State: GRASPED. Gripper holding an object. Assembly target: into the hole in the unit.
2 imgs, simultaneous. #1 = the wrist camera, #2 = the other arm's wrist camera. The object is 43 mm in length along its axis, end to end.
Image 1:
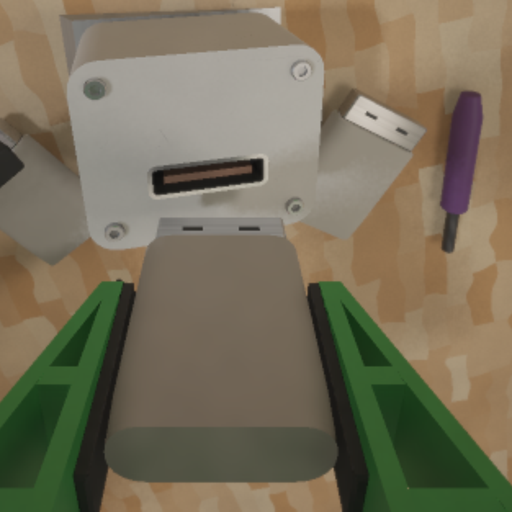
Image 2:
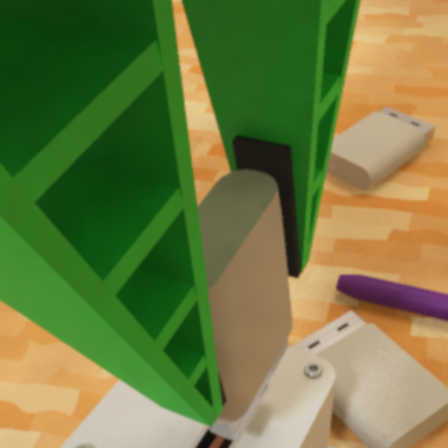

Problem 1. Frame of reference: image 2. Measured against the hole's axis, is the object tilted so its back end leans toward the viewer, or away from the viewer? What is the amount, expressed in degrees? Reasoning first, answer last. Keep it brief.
If it were straight, the object would be seen about 43° from end-on
It's seen about 34° from end-on
Its back end leans 43 - 34 = 9° toward the viewer, so its tip points away from the viewer
=> 9 degrees toward
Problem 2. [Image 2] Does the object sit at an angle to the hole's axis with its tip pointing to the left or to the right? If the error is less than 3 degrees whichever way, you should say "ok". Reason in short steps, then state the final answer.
Tip at (251, 386)
30 mm back along its center line: (229, 285)
If it were straight, that would be at (247, 263)
The difference has a component of 19.8 px to the left
At about 6.06 px/mm, that's 19.8 / 6.06 = 3.3 mm
Its back end leans asin(3.3 / 30) = 6° that way, so its tip points to the right
=> Right
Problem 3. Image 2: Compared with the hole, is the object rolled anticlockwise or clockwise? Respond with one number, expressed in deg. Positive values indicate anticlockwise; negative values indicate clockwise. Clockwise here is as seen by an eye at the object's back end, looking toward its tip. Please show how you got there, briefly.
Across its tip, its midline runs from (238, 381) to (264, 390)
Matched to the hole, that would run from (237, 381) to (264, 390)
So it's rolled about 1° clockwise
=> -1
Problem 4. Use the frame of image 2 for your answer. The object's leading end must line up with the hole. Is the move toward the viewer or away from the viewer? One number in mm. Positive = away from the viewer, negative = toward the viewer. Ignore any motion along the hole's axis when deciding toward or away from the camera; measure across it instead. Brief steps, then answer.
Image 2: tip at (251, 386), hole at (231, 417)
Image 1: tip at (221, 228), hole at (209, 176)
Let g be the gap along the axis, d the offset away from image 2's camera, and s the offset to the right in image 2
s ≈ 4.3 mm
In image 2 it looks 6.0 mm out along the axis: 0.64 g + 0.76 d - 0.02 s = 6.0
In image 1 it looks -1.2 mm across the axis (right is positive): 0.97 d + 0.25 s = -1.2
Solving: g = 12.3 mm, d = -2.3 mm
=> 2.3
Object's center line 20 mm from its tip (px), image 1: (221, 305)
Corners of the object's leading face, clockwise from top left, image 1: (159, 216), (283, 216), (281, 240), (160, 240)
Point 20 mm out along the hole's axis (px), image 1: (228, 233)
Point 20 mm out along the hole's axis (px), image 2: (227, 351)
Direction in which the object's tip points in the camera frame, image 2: [0.11, 0.60, 0.79]
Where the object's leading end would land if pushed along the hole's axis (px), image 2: (252, 425)
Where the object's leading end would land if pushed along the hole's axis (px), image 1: (210, 195)
